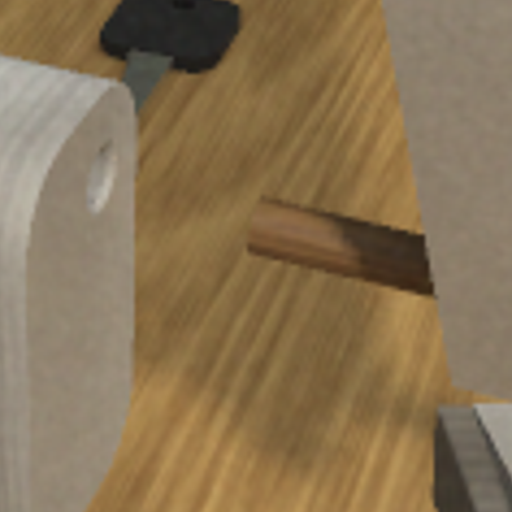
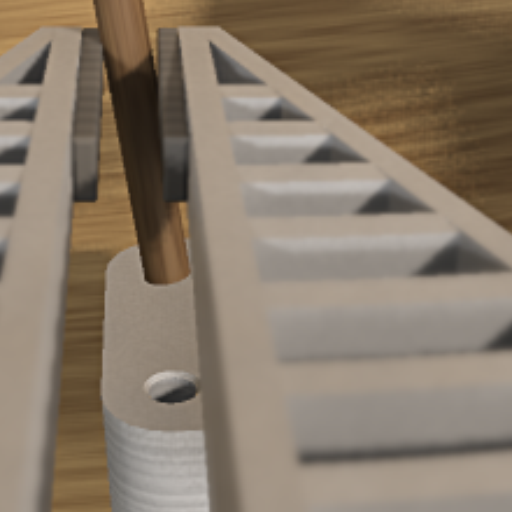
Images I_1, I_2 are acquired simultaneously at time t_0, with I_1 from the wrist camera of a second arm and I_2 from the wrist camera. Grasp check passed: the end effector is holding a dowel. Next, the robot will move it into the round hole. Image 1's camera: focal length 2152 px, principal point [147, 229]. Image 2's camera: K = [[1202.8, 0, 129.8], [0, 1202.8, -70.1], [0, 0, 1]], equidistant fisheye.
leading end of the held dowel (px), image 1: [254, 224]
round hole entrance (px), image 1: [101, 178]
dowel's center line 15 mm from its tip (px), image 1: [409, 261]
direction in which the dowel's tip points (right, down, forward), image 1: [-0.96, -0.23, 0.15]
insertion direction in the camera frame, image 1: [-0.93, -0.23, 0.29]
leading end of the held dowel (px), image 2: [167, 274]
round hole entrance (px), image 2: [172, 386]
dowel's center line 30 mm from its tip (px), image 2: [124, 36]
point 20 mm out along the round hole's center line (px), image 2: [165, 249]
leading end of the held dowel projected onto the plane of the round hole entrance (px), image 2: [173, 381]
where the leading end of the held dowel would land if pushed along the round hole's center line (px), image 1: [101, 187]
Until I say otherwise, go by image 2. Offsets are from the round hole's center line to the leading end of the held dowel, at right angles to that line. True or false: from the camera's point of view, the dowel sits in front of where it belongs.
False
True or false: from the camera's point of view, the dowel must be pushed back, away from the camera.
False
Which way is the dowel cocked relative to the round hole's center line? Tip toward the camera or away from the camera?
toward
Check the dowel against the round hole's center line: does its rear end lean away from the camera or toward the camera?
away
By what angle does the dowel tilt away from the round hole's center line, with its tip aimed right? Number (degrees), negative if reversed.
6.6
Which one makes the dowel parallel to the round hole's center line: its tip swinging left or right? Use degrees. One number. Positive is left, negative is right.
6.6
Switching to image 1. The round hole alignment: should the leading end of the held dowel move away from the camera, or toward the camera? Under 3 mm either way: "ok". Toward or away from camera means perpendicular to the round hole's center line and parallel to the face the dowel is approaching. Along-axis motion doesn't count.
ok
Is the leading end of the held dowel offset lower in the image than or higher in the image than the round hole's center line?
lower
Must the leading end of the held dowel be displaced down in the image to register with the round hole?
no
